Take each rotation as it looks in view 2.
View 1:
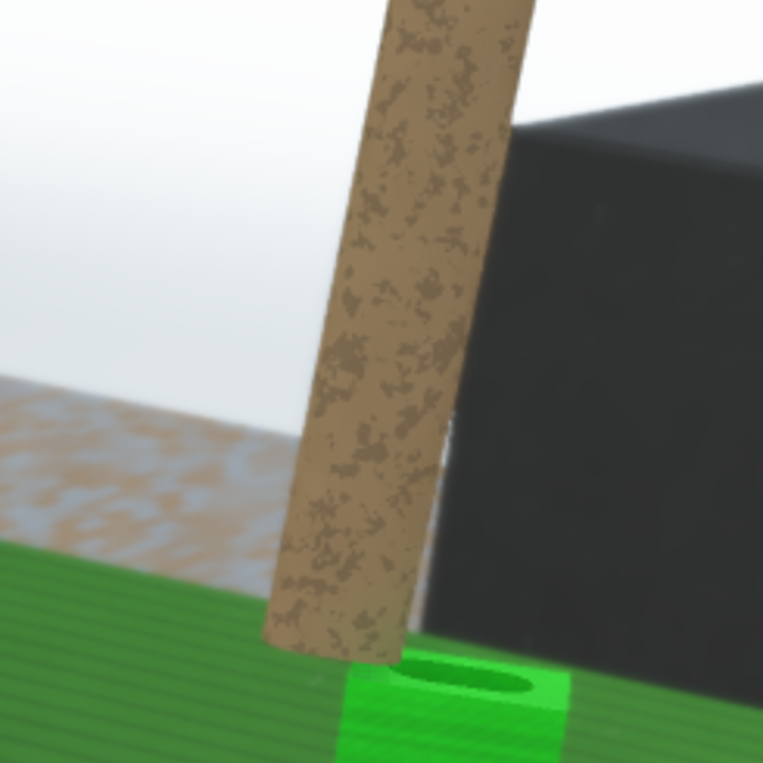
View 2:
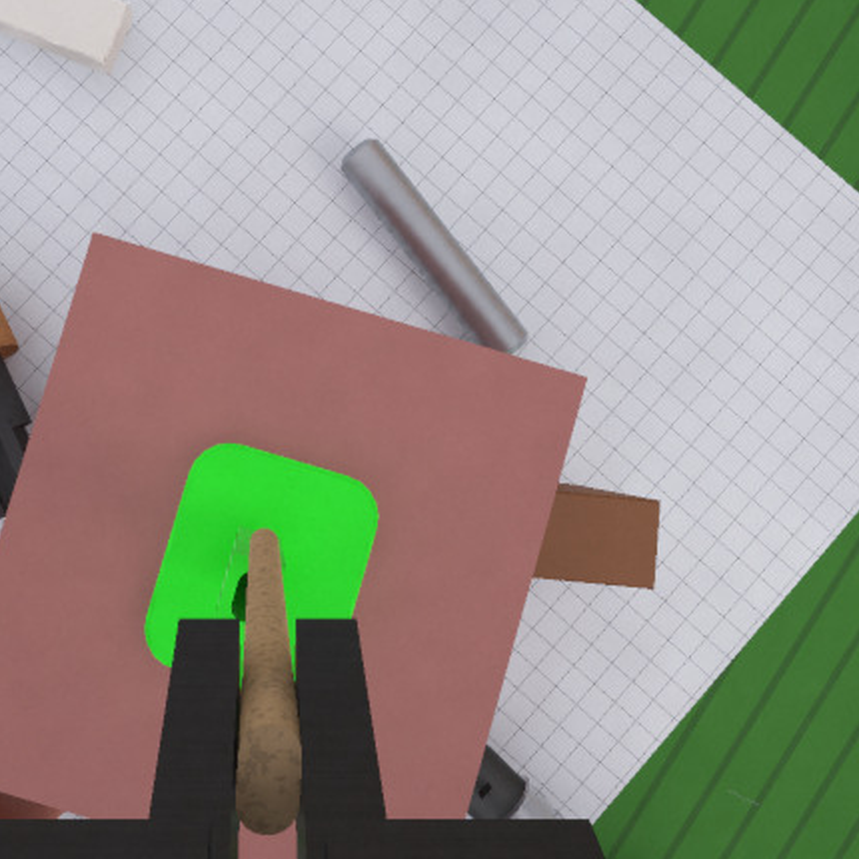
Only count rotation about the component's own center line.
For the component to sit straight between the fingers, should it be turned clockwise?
No
